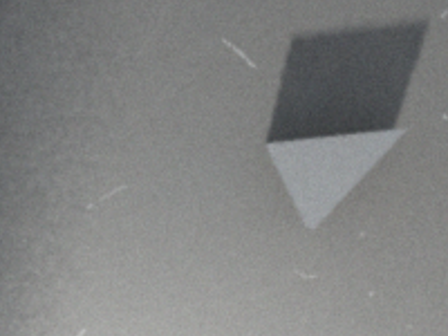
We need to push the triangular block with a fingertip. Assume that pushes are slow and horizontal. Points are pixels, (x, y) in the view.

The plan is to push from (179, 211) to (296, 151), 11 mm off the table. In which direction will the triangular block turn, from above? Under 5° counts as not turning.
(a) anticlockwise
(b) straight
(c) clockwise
c
